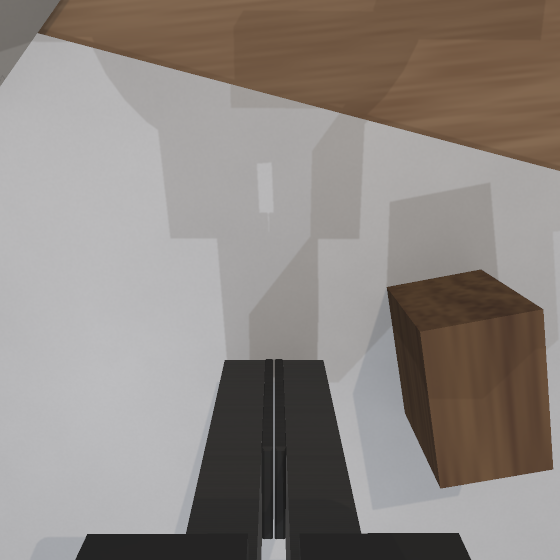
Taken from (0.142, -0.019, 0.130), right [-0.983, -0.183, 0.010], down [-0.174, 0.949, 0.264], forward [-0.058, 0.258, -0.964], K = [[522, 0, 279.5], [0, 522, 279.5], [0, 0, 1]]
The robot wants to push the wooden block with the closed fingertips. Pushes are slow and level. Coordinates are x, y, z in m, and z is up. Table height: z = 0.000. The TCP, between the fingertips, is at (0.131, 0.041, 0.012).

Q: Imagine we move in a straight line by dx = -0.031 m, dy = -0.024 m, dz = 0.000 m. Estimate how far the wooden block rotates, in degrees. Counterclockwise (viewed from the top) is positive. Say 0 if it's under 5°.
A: -13

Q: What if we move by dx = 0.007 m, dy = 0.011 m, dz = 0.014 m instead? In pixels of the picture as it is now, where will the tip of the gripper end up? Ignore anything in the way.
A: (233, 462)

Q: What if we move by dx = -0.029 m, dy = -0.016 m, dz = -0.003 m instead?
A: (397, 350)

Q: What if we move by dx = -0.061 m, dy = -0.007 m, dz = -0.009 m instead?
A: (501, 389)

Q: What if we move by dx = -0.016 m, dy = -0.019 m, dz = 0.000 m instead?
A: (353, 333)

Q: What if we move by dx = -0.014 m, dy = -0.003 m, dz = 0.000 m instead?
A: (331, 393)
